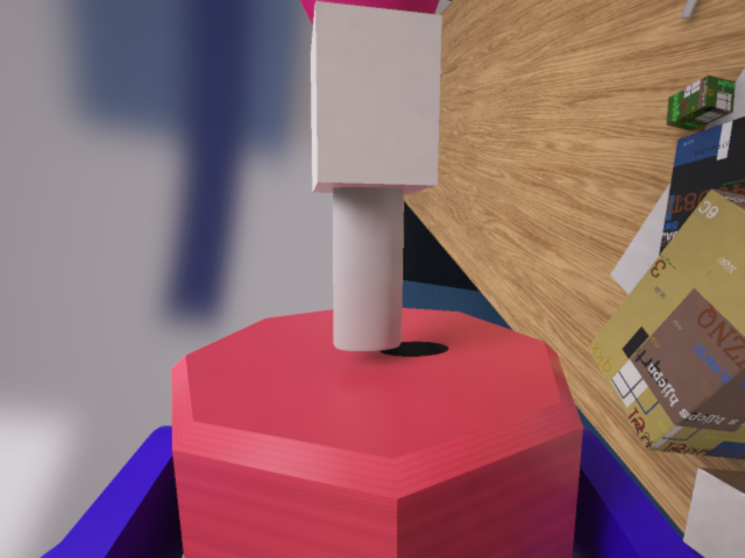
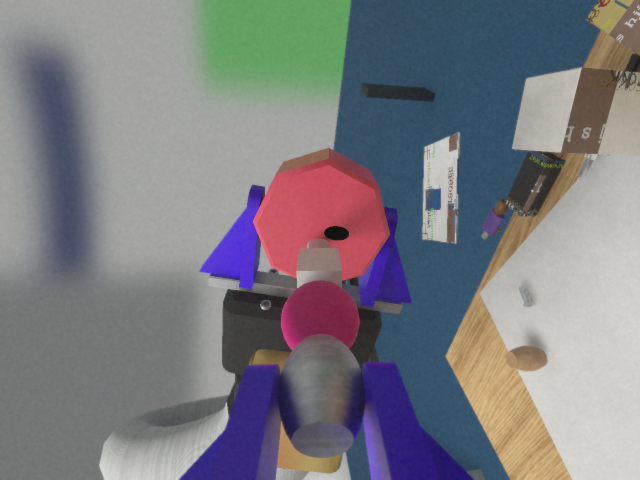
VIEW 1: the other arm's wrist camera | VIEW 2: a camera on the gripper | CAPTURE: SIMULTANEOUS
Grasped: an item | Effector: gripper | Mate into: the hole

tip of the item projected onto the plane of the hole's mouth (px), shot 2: (318, 241)
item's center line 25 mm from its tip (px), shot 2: (319, 276)
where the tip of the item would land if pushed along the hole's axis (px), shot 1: (368, 362)
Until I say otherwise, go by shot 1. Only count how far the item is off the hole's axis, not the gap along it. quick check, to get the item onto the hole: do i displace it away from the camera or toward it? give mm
away from the camera, 4.5 mm
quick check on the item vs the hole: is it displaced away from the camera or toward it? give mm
toward the camera, 4.5 mm
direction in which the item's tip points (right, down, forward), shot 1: [-0.01, 0.99, 0.13]
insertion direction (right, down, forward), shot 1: [0.01, 0.98, 0.17]
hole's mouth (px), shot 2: (336, 233)
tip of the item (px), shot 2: (318, 244)
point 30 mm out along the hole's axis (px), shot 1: (414, 90)
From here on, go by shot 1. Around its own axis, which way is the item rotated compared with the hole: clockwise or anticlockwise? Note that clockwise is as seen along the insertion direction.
anticlockwise
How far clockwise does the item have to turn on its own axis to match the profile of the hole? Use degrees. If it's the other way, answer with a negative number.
6.5
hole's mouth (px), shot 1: (413, 348)
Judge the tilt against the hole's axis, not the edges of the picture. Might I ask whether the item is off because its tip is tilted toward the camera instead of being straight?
Yes
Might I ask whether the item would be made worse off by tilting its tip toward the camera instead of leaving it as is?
Yes
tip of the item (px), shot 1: (367, 345)
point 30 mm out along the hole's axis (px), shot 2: (339, 275)
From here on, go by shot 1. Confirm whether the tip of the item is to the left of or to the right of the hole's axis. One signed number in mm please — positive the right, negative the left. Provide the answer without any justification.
-5.4
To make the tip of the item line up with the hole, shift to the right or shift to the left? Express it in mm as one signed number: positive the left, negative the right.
-5.4
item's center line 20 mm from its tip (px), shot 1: (368, 162)
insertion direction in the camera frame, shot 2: [0.02, -0.39, 0.92]
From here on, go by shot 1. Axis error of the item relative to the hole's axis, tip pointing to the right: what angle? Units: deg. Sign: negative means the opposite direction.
-1.0
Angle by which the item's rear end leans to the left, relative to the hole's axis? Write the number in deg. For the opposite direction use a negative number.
-1.0
